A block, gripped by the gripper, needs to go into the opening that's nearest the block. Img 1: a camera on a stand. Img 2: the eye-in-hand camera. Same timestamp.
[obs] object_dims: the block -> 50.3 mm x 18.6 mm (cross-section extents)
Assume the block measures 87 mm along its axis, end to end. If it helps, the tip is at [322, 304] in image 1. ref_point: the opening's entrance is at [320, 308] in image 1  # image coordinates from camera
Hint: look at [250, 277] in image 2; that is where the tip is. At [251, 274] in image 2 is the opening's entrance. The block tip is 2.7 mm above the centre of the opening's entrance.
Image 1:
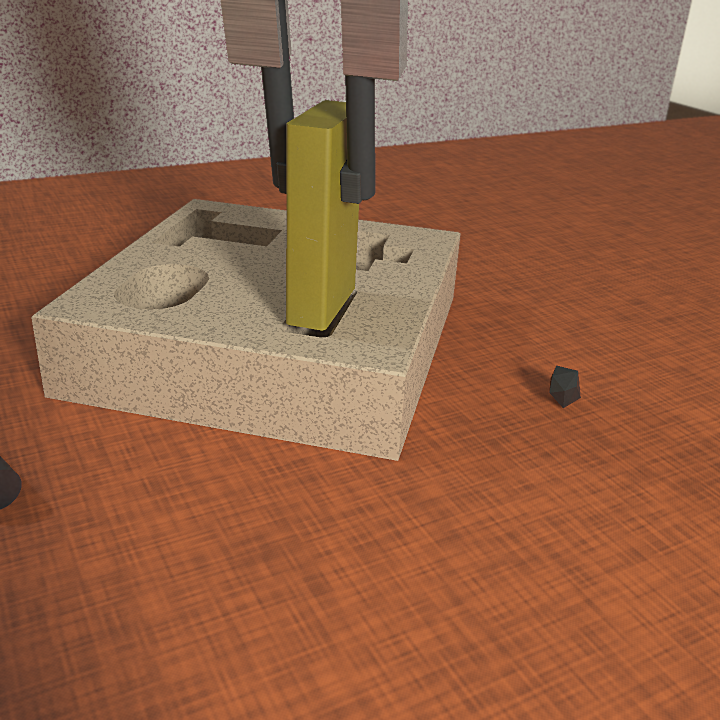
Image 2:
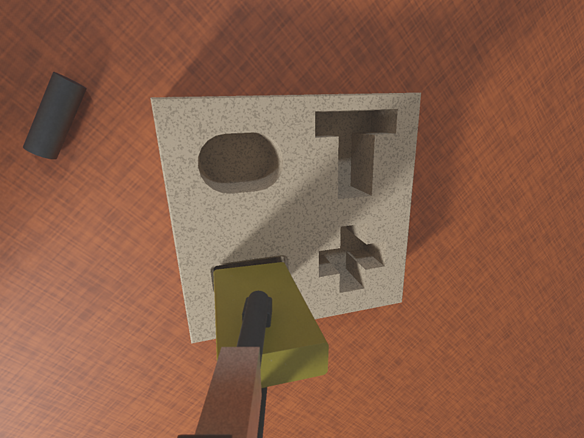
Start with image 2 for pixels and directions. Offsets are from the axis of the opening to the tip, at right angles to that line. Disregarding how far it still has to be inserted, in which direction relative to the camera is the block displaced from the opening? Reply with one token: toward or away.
away

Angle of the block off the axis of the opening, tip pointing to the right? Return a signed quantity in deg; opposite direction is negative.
0

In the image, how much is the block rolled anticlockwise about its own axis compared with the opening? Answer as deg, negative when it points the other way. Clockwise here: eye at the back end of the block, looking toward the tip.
-2

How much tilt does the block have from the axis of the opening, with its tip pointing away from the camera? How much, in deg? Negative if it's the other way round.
0
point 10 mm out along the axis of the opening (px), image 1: [321, 289]
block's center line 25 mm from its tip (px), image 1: [323, 254]
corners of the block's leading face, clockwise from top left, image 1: [319, 281], [356, 286], [324, 331], [284, 324]
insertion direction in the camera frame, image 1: [-0.05, 0.87, 0.49]
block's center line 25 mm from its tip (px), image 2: [255, 296]
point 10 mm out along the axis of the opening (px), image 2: [253, 281]
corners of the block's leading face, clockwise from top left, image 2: [213, 269], [285, 261], [285, 284], [215, 293]
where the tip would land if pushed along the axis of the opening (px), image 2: [250, 275]
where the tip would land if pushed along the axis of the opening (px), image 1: [322, 309]

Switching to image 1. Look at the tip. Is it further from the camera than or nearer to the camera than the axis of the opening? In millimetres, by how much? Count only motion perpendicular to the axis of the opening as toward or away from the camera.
1.0 mm nearer
